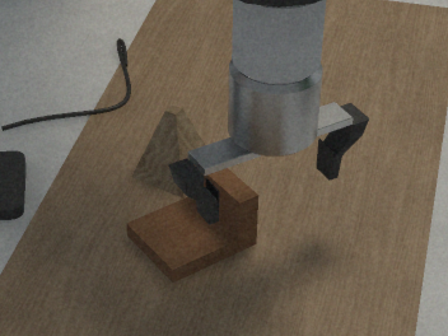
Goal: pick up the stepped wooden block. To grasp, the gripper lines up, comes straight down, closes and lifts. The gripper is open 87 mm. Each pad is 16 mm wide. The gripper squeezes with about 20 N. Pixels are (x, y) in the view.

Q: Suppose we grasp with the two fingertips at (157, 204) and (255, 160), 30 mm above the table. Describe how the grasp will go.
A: It's held firmly, and lifts cleanly.
